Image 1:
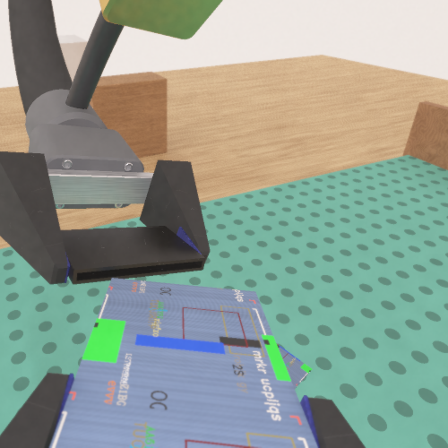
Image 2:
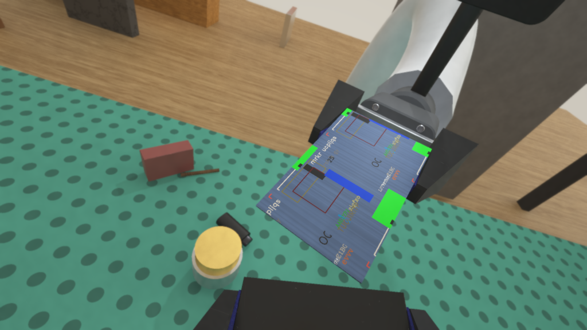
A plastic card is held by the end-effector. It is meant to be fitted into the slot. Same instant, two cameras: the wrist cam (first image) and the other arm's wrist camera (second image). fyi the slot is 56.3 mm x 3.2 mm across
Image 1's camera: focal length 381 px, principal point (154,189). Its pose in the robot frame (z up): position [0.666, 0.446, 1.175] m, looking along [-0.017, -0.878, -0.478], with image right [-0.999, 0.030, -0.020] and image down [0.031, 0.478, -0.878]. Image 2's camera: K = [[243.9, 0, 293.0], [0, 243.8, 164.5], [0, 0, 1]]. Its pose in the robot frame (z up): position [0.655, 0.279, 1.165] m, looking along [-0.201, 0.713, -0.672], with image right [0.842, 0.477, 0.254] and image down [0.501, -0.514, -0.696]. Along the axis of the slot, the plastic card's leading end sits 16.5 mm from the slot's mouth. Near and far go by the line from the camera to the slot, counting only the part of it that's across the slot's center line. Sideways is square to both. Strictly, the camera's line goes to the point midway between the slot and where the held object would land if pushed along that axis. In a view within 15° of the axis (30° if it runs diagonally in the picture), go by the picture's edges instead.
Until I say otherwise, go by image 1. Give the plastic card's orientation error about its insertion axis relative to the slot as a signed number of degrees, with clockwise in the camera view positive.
-4°
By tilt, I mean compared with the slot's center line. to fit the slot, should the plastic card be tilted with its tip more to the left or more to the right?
left
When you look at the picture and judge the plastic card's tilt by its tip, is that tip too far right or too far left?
The tip is too far right.
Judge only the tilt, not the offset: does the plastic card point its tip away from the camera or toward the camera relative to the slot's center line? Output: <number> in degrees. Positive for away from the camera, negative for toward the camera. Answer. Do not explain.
24
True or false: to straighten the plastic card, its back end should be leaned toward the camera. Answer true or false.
false
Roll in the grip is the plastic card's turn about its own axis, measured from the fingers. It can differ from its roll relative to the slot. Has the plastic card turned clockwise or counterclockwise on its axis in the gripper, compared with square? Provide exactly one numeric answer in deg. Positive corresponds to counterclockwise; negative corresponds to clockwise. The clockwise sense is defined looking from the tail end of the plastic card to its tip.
-1
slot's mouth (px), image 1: (144,270)
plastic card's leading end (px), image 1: (183,285)
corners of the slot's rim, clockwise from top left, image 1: (77,273), (202,260), (201,267), (76,280)
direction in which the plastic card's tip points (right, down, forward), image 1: [0.06, -0.23, 0.97]
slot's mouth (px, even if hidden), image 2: (321,286)
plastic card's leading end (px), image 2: (303,241)
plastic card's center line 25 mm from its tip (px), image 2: (334,199)
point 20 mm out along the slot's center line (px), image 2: (322,236)
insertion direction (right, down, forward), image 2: [-0.10, 0.76, -0.64]
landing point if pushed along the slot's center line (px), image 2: (300,283)
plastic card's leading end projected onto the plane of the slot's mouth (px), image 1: (162,264)
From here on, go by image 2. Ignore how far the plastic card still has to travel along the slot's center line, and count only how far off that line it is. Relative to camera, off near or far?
Near
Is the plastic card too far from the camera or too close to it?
Too close to the camera, by 1.8 mm.
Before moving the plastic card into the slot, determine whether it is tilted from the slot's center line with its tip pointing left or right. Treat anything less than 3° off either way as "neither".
left
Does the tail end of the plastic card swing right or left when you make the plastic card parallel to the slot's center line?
left
